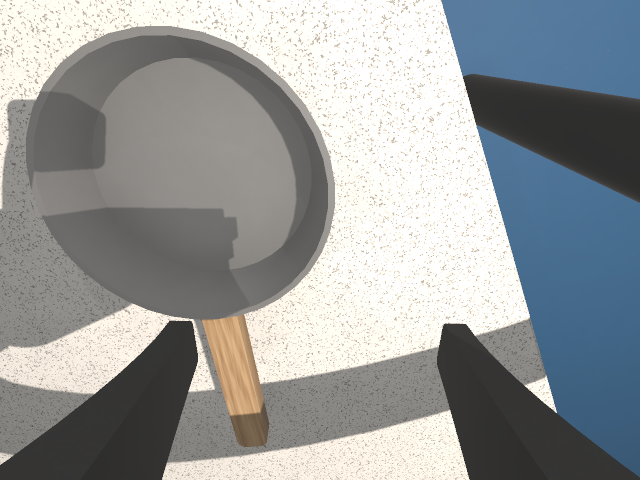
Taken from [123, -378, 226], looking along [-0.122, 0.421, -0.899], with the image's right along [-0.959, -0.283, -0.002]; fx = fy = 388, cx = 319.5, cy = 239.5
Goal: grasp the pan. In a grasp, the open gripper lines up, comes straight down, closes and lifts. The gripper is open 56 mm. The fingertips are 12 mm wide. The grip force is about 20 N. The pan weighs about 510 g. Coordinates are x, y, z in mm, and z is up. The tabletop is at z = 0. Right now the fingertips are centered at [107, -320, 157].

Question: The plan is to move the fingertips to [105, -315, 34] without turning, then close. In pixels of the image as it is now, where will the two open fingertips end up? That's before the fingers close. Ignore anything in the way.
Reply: [266, 190] and [374, 191]

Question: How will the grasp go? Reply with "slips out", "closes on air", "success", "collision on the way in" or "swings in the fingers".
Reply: swings in the fingers

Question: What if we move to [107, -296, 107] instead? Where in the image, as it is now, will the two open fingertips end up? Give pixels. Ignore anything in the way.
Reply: [223, 299] and [374, 300]

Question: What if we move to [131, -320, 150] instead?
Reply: [100, 299] and [337, 301]

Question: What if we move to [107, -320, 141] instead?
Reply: [209, 299] and [420, 301]

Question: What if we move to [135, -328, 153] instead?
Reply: [74, 276] and [329, 279]

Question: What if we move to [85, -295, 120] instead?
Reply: [276, 337] and [437, 339]

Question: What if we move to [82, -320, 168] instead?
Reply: [298, 403] and [564, 406]

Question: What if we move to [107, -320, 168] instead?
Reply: [179, 378] and [454, 381]
